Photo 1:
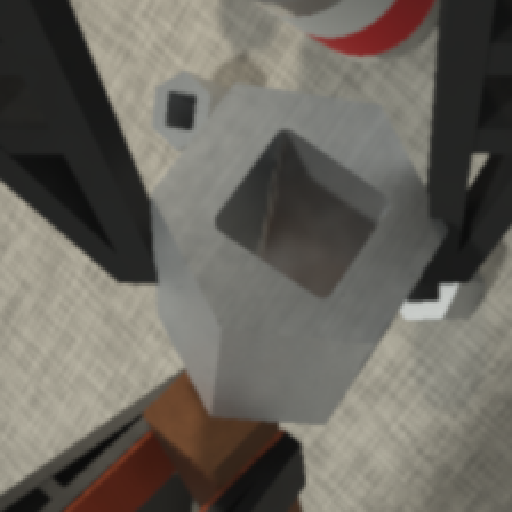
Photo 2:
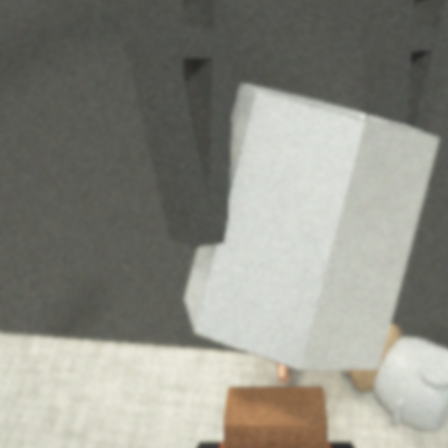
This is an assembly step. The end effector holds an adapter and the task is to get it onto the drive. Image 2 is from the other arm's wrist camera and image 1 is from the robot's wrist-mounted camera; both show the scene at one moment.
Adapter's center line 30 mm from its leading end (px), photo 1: [301, 222]
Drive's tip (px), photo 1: [208, 410]
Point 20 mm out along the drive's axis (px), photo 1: [176, 337]
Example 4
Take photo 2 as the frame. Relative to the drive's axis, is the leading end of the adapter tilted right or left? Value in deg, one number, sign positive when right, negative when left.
-15
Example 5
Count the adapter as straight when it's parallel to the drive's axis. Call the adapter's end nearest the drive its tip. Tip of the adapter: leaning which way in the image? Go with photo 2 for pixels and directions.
Left
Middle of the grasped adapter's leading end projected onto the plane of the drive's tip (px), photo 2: [277, 368]
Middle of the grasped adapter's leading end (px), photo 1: [272, 327]
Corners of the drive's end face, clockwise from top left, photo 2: [227, 386], [323, 386], [328, 424], [222, 424]
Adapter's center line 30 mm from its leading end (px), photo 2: [332, 123]
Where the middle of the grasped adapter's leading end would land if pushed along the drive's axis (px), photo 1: [276, 345]
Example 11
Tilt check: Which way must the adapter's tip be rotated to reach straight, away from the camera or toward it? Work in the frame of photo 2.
The tip must be rotated 2° away from the camera.
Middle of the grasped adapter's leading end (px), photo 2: [277, 334]
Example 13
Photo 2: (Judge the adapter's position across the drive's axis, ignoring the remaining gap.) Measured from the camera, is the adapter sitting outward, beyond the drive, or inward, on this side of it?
Outward
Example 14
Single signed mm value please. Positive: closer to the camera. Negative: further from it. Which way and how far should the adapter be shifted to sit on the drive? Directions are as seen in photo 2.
12.9
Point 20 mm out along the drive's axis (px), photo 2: [275, 246]
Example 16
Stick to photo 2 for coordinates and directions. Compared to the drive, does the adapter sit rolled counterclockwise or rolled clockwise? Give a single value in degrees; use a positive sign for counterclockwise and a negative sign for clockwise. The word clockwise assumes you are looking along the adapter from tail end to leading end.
+10
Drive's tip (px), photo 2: [275, 404]
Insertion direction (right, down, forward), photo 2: [0.00, 1.00, 0.06]
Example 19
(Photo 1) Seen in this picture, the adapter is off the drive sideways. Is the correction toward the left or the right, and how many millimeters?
Toward the left, 11.3 mm
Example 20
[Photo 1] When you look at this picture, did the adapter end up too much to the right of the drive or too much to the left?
right
